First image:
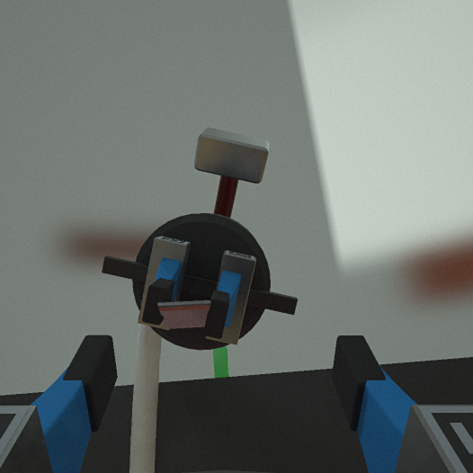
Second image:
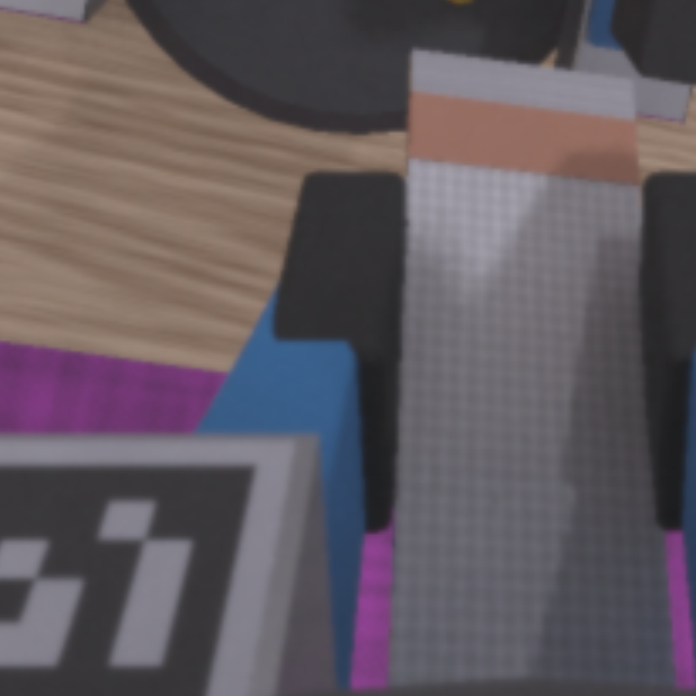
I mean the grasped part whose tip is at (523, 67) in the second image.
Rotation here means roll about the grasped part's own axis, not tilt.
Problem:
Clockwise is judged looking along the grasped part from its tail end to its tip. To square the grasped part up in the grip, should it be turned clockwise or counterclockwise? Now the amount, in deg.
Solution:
15.8° counterclockwise
